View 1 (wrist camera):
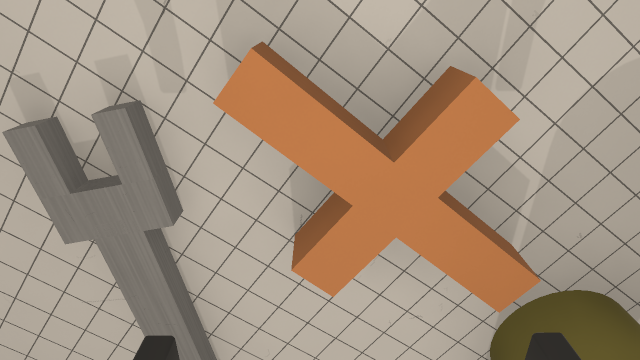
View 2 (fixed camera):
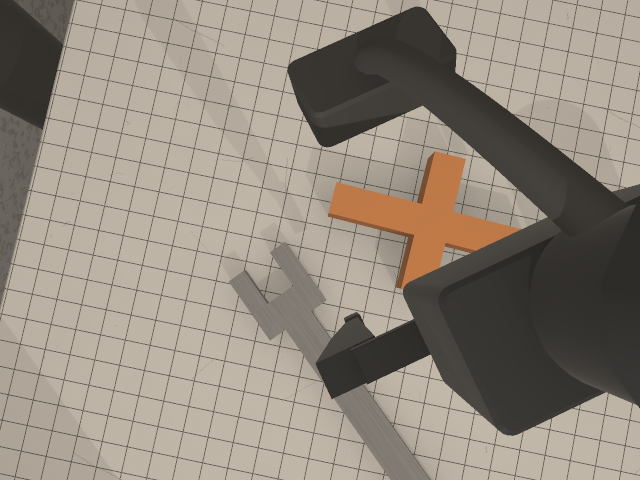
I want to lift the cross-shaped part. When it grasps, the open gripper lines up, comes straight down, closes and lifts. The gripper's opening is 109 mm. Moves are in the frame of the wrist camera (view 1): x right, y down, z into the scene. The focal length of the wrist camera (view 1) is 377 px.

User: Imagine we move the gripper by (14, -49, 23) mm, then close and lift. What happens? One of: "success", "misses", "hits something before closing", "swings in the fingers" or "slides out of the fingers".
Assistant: success
